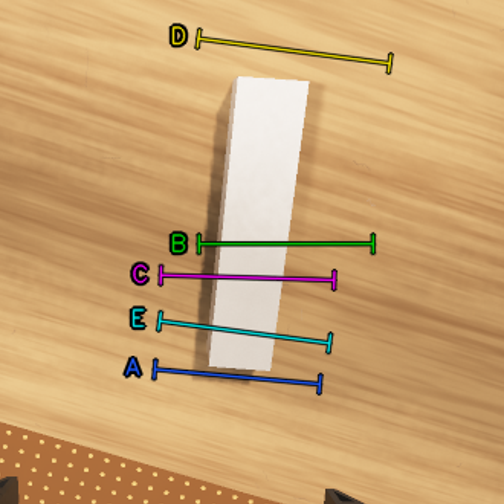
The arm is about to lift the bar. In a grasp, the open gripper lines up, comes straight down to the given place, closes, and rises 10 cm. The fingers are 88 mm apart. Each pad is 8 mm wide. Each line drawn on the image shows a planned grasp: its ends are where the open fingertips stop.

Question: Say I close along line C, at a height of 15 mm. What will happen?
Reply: It's held firmly, and lifts cleanly.
